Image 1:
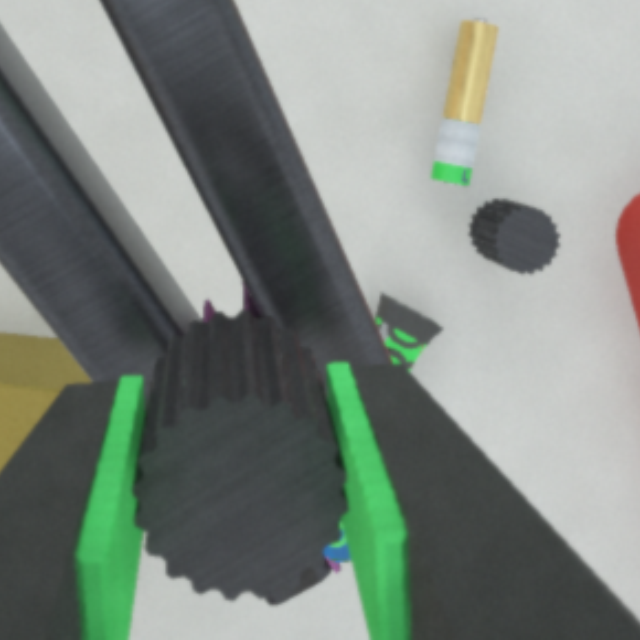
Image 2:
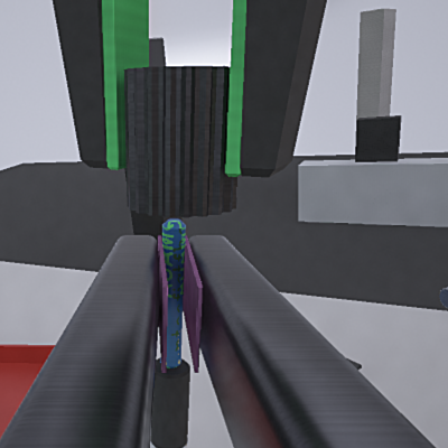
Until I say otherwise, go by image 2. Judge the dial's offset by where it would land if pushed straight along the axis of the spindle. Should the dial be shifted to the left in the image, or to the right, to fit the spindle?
It should be shifted to the left.
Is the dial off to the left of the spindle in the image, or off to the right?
It's off to the right.
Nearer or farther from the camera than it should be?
nearer
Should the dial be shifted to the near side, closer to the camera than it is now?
No
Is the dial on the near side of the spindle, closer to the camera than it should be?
Yes
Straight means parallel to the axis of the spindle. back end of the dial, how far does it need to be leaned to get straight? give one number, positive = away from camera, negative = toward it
-2.9°
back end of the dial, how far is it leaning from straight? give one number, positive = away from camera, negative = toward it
+2.9°
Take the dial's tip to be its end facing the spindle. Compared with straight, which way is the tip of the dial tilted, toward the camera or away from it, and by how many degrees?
Toward the camera, 2.9°
